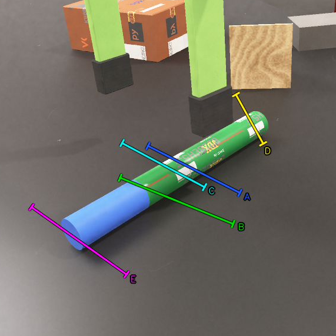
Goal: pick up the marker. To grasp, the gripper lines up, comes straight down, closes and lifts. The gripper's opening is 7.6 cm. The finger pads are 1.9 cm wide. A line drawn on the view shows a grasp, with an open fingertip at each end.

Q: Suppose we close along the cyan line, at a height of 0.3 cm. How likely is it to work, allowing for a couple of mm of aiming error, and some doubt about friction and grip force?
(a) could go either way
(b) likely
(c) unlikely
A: b
